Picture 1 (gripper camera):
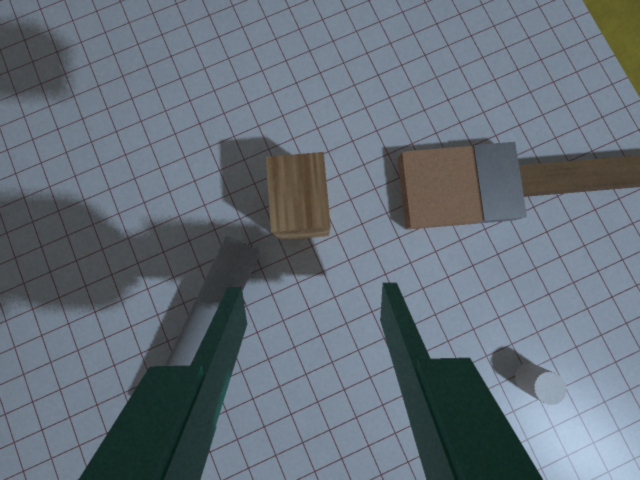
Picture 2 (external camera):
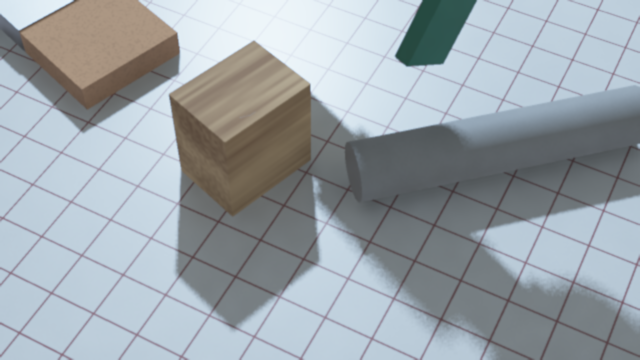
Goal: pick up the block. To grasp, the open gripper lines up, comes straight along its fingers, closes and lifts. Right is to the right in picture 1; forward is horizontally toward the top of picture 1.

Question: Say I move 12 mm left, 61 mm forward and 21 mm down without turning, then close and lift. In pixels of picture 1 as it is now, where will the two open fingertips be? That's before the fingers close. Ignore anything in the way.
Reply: (236, 195) and (352, 192)

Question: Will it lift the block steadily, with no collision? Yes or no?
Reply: Yes

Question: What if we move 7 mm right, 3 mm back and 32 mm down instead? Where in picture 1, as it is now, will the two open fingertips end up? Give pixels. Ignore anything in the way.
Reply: (269, 304) and (382, 301)

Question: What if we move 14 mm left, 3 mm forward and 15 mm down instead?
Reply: (226, 296) and (350, 292)

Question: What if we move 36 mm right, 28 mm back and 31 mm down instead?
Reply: (317, 349) and (433, 345)

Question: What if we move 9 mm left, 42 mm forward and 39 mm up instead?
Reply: (201, 206) and (375, 201)
